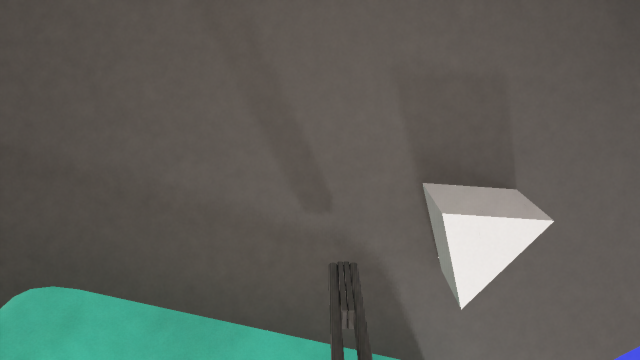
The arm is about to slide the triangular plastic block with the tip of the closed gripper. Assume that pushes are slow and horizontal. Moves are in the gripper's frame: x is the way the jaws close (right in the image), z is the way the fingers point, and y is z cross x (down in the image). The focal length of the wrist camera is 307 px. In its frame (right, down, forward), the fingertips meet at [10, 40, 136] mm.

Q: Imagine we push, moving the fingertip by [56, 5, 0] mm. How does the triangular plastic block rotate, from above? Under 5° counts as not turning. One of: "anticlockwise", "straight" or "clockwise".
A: anticlockwise
